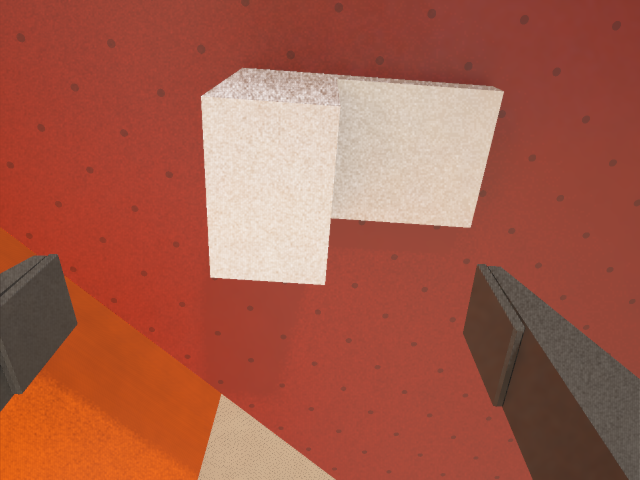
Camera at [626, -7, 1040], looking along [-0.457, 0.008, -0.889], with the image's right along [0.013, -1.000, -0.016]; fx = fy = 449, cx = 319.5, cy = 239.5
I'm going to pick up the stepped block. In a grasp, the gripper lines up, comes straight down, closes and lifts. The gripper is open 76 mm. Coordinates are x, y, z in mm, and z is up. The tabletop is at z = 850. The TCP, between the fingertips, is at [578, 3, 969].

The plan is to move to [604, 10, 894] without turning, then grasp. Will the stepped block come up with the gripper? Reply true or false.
true
